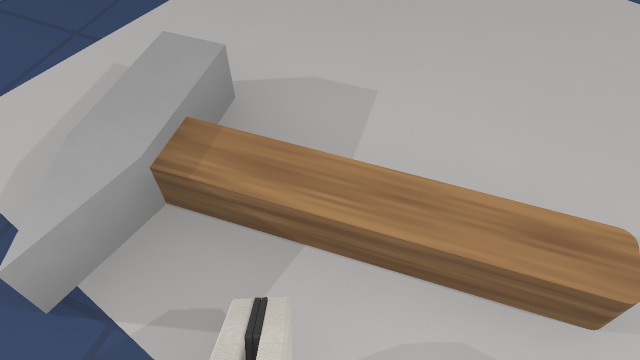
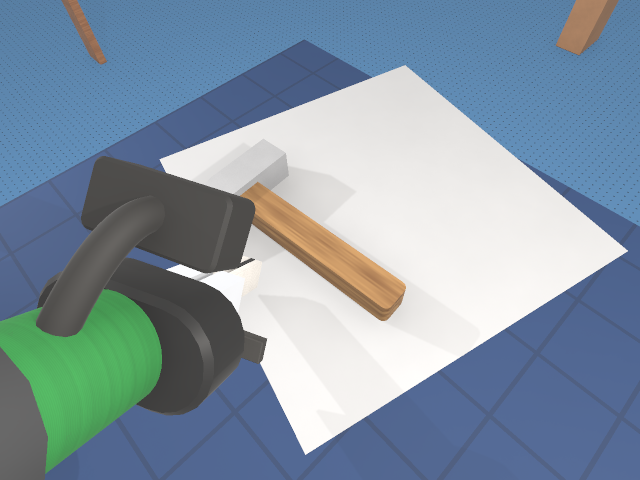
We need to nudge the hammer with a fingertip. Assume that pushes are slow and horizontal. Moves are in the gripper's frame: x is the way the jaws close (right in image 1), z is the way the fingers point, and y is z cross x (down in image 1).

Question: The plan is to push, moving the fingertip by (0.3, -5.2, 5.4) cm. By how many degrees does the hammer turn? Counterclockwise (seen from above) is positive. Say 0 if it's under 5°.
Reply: 38

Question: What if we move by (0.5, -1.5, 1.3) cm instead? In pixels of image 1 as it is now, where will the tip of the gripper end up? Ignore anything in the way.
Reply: (281, 264)

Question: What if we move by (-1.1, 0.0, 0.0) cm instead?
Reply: (221, 334)
